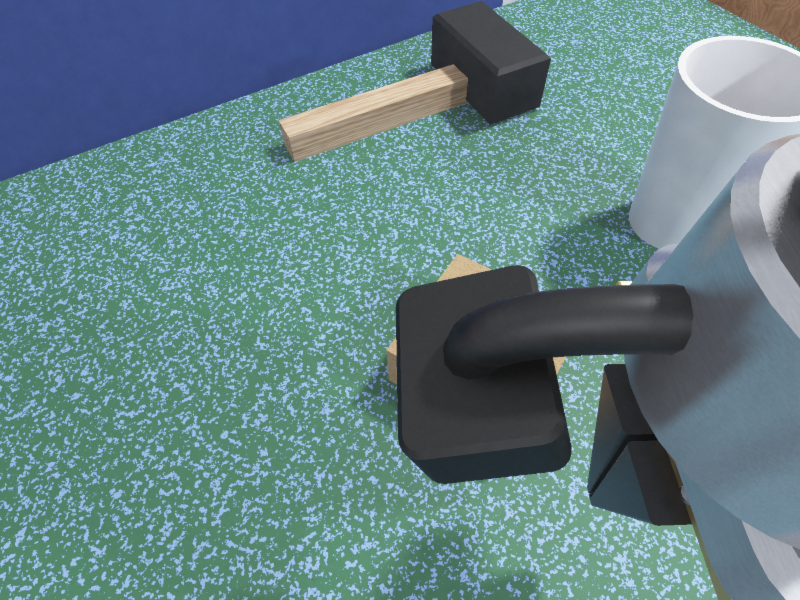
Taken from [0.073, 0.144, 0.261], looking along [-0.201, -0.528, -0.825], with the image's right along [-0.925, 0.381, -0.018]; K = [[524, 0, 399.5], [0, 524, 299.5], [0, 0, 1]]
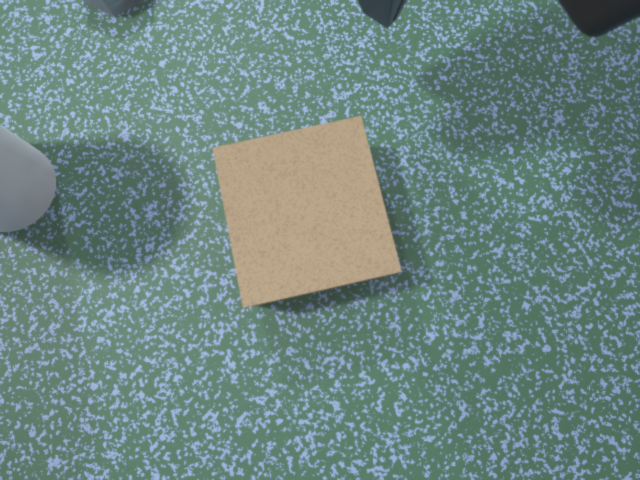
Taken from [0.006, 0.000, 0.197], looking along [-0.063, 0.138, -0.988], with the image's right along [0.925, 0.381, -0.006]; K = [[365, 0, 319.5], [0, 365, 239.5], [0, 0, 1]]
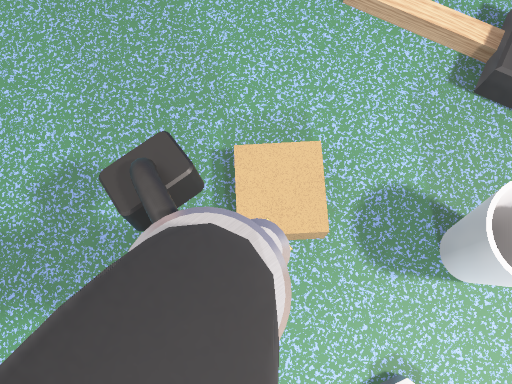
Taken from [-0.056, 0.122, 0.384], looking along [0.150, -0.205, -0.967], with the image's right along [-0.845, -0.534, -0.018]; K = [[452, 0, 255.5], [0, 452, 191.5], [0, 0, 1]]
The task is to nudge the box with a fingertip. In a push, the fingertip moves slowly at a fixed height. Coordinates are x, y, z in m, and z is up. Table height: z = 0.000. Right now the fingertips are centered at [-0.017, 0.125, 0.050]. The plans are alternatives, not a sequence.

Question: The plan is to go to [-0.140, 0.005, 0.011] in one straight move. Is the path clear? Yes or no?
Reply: No

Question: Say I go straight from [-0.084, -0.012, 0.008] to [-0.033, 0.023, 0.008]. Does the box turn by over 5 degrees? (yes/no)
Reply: no

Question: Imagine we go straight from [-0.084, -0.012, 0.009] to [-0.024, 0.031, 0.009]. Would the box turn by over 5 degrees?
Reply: No
